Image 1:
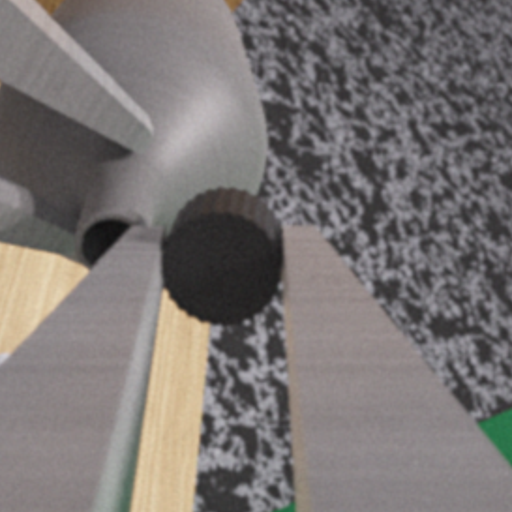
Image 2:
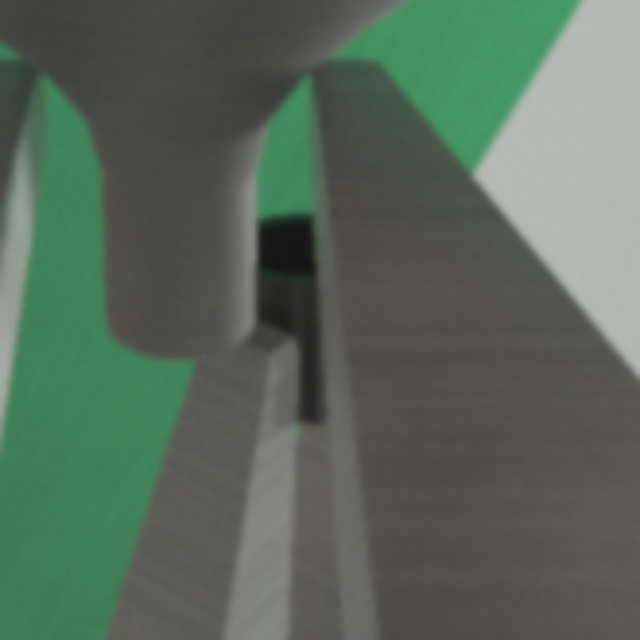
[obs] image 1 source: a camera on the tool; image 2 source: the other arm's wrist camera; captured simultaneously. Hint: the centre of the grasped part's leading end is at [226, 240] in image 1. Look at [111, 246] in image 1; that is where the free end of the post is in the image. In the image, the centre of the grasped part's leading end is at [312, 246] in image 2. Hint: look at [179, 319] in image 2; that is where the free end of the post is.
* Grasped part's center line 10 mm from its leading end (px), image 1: [221, 265]
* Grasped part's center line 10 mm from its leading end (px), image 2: [313, 359]
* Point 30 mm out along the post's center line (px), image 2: [182, 635]
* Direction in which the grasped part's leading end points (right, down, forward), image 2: [-0.02, -0.97, -0.25]
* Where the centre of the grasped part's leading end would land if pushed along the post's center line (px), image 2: [313, 231]
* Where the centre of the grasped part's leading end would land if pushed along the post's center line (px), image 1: [226, 236]
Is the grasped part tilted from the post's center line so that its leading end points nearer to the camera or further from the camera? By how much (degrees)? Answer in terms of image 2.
9° further
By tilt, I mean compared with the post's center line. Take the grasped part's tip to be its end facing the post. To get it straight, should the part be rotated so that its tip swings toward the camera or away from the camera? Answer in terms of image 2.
Toward the camera
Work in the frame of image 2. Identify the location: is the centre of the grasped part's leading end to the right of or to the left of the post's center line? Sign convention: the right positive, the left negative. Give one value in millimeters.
+10.3
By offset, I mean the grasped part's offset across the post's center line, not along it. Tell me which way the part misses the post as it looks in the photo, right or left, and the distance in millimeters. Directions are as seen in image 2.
Right, 10.3 millimeters
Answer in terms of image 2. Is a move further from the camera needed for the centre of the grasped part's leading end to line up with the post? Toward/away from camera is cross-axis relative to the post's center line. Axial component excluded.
No
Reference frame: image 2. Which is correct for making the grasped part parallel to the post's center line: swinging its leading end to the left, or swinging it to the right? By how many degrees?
2° right
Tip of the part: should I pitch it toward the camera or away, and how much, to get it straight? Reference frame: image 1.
Toward, 6°
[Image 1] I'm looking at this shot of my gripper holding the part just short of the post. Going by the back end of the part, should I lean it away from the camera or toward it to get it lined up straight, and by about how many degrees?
Away from the camera, 6°
